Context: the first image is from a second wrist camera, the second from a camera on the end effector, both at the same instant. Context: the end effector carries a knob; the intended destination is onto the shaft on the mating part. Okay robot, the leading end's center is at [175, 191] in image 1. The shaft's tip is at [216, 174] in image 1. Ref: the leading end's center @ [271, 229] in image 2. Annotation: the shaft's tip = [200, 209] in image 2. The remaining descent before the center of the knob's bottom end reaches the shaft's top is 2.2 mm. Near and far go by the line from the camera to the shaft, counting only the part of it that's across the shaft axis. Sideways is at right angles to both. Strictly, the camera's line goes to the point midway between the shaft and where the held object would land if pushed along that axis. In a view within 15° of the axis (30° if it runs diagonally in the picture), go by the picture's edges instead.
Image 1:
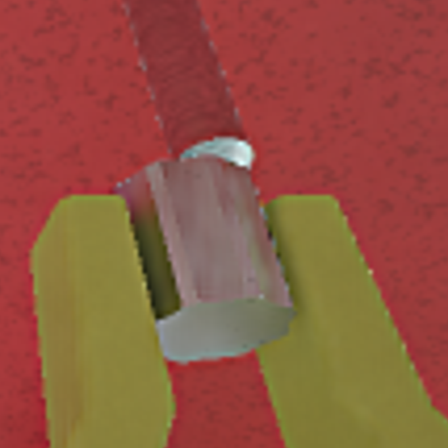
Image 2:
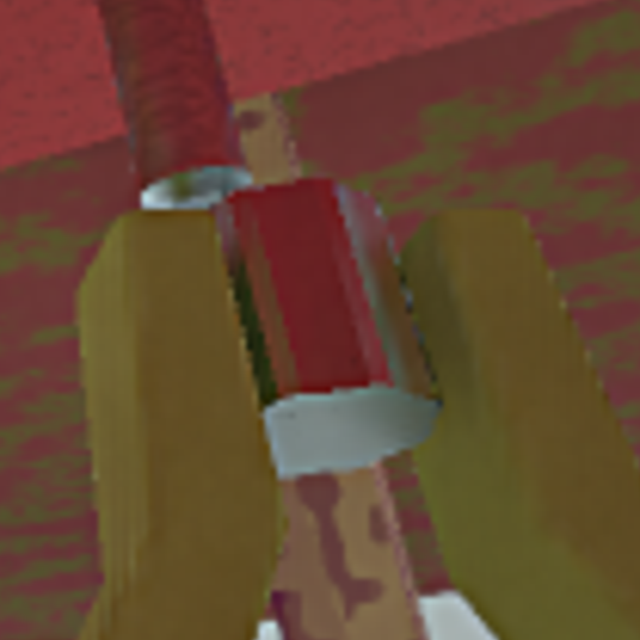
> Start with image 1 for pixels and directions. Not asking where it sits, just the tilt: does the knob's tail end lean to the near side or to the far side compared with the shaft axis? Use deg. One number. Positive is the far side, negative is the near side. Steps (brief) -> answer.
Leading end at [175, 191]
10 mm back along its center line: [198, 272]
If it were straight, that would be at [198, 266]
The difference has a component of 6.8 px to the far side
At about 5.42 px/mm, that's 6.8 / 5.42 = 1.3 mm
Its tail end leans asin(1.3 / 10) = 7° that way, so its leading end points to the near side
Final answer: 7
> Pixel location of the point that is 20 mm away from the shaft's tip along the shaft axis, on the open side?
[268, 329]
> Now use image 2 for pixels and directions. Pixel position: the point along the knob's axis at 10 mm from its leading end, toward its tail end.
[303, 348]
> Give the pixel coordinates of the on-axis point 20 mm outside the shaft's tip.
[262, 464]
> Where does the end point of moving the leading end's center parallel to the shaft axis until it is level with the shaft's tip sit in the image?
[264, 203]
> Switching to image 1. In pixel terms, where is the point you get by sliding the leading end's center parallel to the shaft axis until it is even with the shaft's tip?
[171, 175]
